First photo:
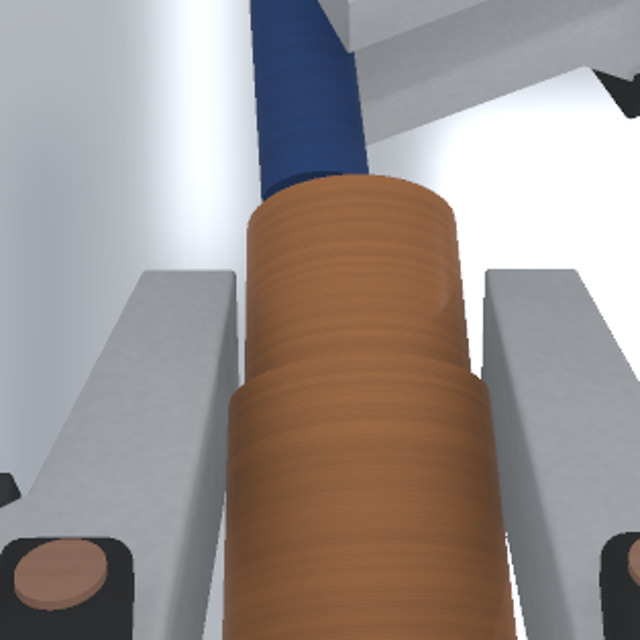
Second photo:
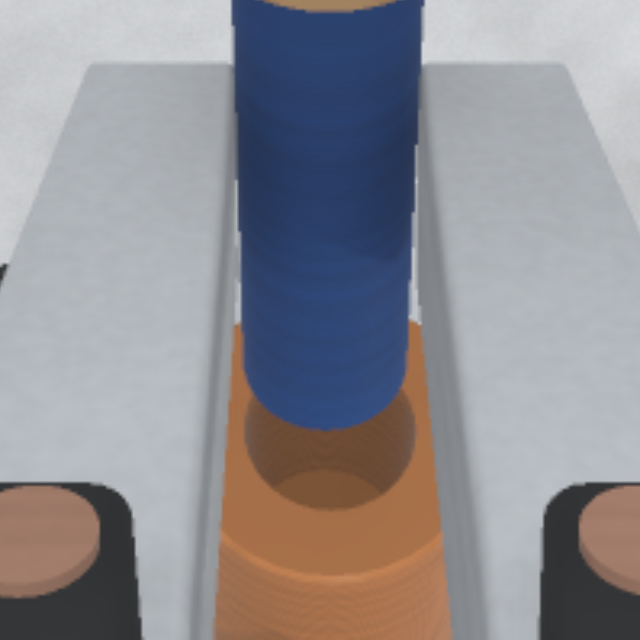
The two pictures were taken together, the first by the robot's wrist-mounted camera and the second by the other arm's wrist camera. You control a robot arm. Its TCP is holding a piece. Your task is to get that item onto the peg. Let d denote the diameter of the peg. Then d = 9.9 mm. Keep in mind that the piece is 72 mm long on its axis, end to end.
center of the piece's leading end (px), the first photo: (351, 226)
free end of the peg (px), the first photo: (317, 199)
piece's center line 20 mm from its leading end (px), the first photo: (361, 454)
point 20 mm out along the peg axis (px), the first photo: (337, 420)
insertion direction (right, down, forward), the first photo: [-0.11, -0.79, 0.60]
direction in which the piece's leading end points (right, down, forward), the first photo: [-0.05, -0.79, 0.61]
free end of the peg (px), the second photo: (325, 357)
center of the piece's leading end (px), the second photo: (330, 427)
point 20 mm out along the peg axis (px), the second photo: (323, 546)
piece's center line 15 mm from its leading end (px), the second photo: (325, 555)
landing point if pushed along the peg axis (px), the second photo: (330, 398)
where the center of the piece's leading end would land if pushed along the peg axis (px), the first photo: (348, 198)
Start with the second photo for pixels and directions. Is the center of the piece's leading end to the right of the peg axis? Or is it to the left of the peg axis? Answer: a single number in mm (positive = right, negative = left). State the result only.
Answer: 0.3
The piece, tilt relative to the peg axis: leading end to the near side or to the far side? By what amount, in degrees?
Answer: 3 degrees to the near side
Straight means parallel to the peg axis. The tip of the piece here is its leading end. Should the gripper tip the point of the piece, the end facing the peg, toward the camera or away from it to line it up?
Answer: Away from it
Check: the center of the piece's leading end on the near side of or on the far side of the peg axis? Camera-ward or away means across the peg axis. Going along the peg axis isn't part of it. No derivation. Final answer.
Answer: near side
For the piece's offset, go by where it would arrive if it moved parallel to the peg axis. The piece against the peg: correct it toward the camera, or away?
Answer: away
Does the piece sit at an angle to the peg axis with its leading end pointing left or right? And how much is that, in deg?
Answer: 1 degree right
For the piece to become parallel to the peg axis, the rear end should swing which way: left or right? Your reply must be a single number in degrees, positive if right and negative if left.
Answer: 1
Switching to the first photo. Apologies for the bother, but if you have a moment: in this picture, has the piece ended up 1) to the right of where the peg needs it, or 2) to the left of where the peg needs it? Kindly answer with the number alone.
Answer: 1
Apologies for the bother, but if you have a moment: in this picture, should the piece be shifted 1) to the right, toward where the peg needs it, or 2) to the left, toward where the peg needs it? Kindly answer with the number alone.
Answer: 2
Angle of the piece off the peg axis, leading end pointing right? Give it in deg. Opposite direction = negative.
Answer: 3
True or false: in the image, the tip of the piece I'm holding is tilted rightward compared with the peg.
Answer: True
